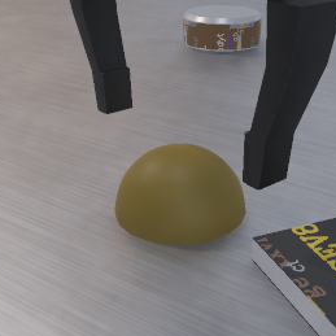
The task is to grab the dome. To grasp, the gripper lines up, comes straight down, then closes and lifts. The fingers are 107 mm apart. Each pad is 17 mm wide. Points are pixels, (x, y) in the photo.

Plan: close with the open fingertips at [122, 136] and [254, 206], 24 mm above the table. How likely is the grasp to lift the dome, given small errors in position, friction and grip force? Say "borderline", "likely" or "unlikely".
unlikely
